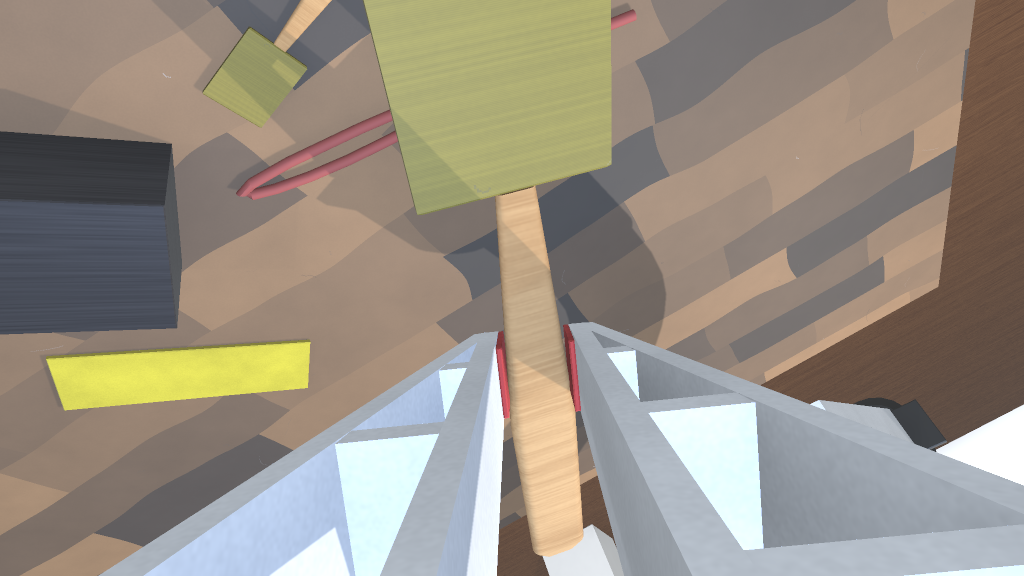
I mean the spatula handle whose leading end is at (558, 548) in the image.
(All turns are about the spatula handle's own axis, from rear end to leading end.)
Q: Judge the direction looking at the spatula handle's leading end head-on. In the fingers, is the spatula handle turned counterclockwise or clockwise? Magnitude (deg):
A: clockwise, 15°

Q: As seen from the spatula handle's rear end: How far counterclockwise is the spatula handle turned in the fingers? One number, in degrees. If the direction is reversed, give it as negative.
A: +15

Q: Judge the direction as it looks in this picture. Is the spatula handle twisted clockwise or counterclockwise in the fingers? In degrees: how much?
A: counterclockwise, 15°

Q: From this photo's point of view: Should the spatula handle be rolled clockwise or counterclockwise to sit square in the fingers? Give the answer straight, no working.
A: clockwise
